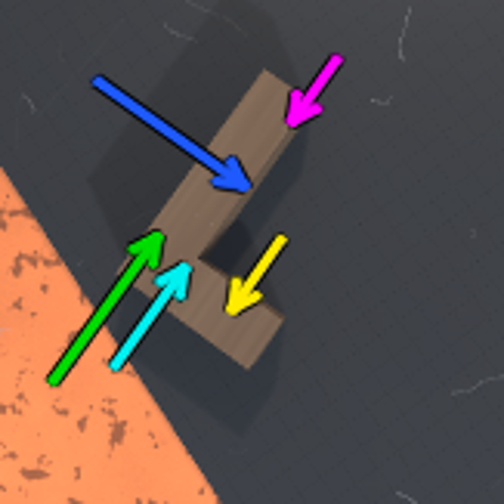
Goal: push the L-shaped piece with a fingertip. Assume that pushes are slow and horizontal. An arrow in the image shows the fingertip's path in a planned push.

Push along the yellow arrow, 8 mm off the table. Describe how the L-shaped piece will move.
It slides, and turns clockwise by about 15° (seen from above).

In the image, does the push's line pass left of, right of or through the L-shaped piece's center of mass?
Right of it

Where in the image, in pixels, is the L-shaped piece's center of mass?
[220, 223]

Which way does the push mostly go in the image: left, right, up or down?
down

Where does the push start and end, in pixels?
From [281, 239] to [232, 309]
